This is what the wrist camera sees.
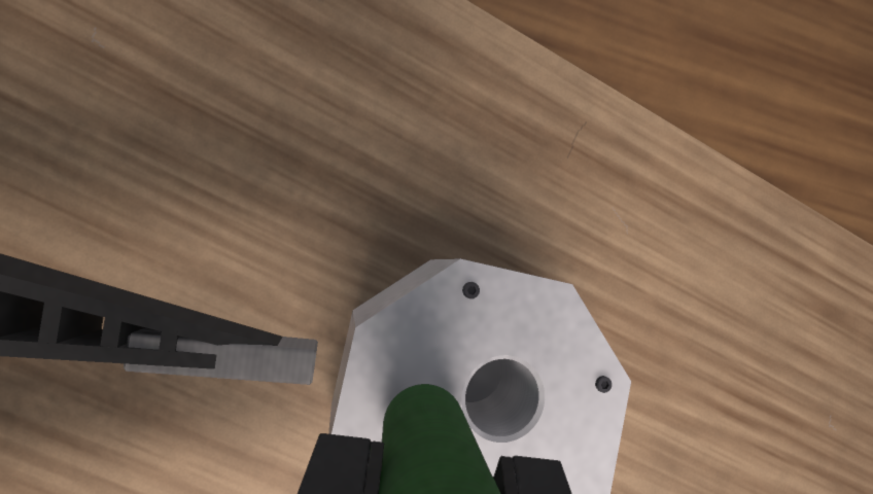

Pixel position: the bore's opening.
(504, 398)

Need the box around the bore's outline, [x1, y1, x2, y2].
[466, 359, 540, 437]

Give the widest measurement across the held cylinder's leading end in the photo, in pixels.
71

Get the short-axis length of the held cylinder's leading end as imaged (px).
69

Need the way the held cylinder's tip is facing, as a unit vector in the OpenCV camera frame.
[-0.08, 0.04, 1.00]

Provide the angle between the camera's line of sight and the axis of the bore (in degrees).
23.5

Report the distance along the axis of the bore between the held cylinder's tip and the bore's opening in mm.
3.9 mm

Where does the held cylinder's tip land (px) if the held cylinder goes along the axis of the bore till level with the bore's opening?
(421, 418)

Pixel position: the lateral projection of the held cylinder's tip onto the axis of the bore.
(509, 403)

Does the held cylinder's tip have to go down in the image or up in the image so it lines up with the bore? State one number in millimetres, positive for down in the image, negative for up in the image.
-3.5

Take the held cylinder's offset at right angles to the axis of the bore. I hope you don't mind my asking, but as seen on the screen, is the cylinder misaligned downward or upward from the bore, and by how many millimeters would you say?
Downward, 3.5 mm

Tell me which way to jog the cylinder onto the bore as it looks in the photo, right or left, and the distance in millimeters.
Right, 20.2 millimeters

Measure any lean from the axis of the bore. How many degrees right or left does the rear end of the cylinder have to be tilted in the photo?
5.8° right.

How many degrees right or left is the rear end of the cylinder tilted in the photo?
5.8° left.

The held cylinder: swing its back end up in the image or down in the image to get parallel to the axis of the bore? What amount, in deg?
0.5 degrees down
